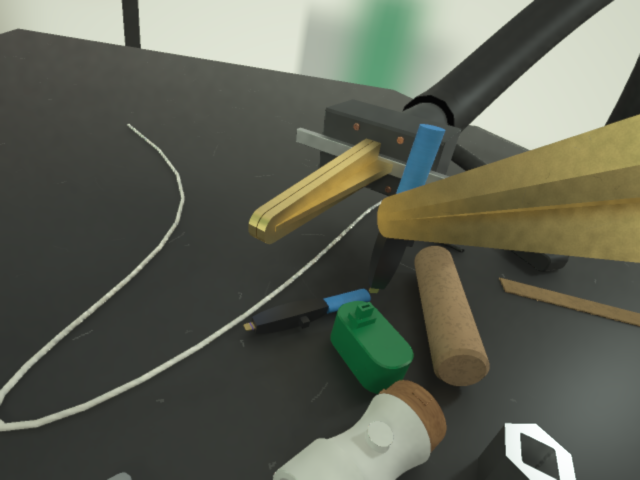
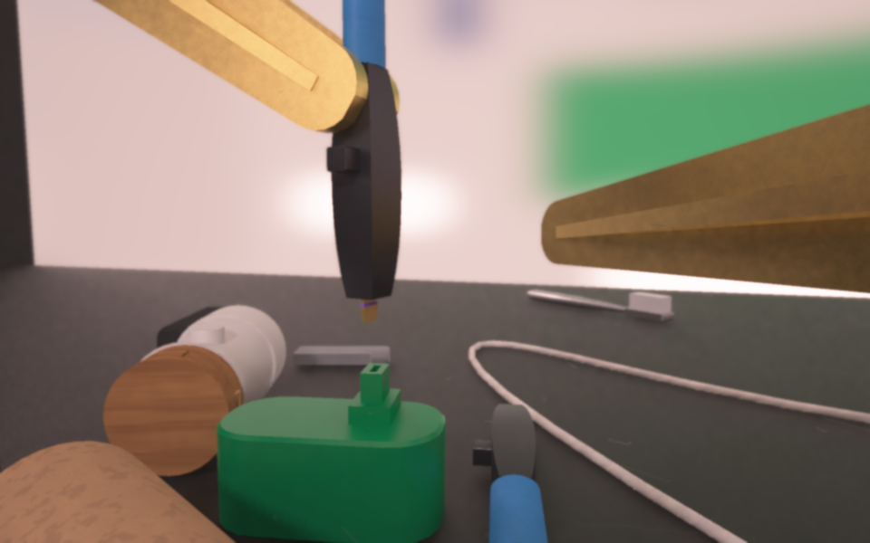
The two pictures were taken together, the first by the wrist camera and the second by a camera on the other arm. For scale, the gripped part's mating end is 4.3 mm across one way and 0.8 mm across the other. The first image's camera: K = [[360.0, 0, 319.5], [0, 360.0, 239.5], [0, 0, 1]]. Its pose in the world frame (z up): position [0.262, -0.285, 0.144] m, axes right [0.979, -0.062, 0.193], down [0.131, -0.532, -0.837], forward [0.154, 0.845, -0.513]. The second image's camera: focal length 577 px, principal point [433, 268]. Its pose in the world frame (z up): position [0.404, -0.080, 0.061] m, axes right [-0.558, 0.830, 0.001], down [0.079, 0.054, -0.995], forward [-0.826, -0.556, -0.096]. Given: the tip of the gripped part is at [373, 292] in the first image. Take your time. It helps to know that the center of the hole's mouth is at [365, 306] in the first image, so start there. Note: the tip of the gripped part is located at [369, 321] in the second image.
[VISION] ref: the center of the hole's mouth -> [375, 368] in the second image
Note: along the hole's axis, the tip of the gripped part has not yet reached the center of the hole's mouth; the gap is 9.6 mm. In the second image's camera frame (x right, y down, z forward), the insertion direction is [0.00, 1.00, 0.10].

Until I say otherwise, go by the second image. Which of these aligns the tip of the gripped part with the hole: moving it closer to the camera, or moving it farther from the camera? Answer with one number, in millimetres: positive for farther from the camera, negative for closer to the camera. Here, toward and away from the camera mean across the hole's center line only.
+0.2

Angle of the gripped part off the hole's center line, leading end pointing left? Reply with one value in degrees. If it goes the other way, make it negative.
-0.4

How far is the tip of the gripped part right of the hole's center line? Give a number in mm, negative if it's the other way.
-1.1

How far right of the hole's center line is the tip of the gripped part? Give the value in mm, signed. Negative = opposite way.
-1.1

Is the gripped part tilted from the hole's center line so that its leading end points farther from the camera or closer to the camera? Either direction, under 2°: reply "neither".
neither

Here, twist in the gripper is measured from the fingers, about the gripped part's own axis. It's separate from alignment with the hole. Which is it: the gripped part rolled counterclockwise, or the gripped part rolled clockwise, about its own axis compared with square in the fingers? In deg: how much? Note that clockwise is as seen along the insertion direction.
clockwise, 10.4°

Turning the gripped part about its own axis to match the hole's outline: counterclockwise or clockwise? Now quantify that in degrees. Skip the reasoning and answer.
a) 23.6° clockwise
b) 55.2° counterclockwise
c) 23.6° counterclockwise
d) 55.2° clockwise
c
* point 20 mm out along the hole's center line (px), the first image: [377, 274]
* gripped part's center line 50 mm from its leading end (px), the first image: [406, 199]
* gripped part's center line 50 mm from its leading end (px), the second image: [365, 63]
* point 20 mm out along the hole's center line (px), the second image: [374, 269]
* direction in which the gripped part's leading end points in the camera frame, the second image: [0.01, 1.00, 0.10]
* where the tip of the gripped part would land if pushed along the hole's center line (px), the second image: [370, 368]
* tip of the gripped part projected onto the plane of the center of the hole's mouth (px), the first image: [367, 307]

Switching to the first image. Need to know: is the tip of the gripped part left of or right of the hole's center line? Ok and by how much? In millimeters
right, 1.0 mm

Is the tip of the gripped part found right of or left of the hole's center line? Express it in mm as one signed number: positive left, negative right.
-1.0

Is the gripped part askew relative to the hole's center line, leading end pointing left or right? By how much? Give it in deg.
left, 0.3°
